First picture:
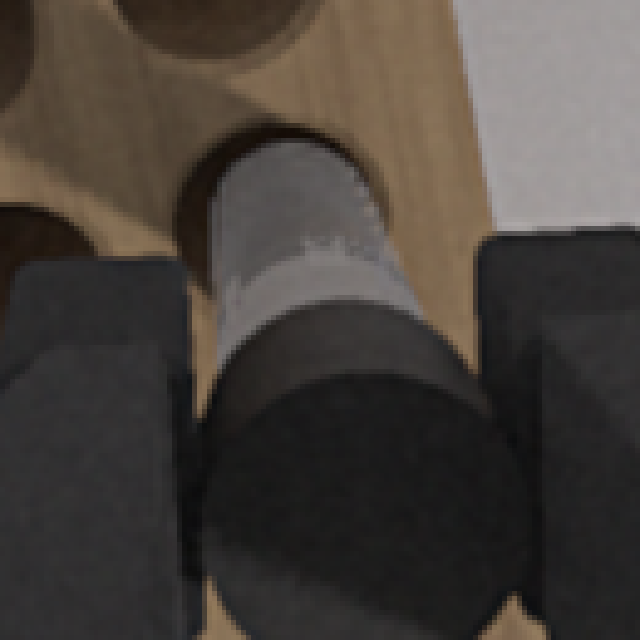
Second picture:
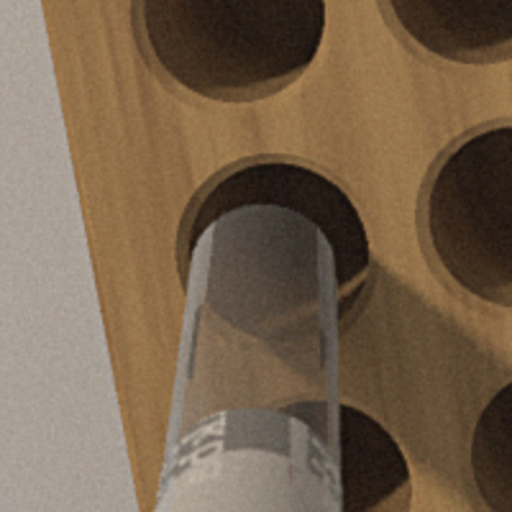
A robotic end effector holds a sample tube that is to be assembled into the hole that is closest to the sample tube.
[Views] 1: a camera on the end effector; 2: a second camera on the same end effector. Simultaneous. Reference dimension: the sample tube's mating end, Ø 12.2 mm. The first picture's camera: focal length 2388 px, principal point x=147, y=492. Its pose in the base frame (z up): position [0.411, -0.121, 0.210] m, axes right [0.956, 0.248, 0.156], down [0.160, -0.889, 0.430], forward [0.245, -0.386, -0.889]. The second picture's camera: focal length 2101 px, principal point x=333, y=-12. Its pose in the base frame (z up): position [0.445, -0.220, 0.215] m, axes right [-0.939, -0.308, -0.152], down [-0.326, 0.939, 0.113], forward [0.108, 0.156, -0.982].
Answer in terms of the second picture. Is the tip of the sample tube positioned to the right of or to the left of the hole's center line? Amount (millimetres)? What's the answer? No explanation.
Left, 0.9 mm
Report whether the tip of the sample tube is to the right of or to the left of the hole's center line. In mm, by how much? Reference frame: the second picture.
Left, 0.9 mm
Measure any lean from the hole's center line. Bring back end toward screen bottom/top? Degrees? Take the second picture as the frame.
Toward screen top, 10°
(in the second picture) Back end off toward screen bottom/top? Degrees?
Toward screen bottom, 10°
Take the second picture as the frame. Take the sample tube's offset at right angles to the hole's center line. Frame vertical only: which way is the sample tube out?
Toward the bottom
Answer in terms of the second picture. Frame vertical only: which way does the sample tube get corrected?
Toward the top
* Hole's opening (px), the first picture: x=276, y=226
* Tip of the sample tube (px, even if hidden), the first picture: x=291, y=222
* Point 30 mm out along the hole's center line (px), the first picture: x=372, y=382
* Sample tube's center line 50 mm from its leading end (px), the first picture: x=331, y=389
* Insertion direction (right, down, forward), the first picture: [-0.16, -0.43, 0.89]
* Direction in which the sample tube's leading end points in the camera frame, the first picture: [0.01, -0.29, 0.96]
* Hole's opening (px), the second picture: x=276, y=255
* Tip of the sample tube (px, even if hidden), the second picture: x=263, y=267
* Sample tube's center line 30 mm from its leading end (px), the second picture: x=253, y=439
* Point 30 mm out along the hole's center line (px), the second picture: x=200, y=356
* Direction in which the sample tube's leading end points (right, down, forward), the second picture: [-0.01, -0.28, 0.96]
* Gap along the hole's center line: 1.4 mm
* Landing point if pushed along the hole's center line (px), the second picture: x=266, y=263
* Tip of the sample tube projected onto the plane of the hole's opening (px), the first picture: x=287, y=216
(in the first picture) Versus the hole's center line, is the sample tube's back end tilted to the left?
Yes
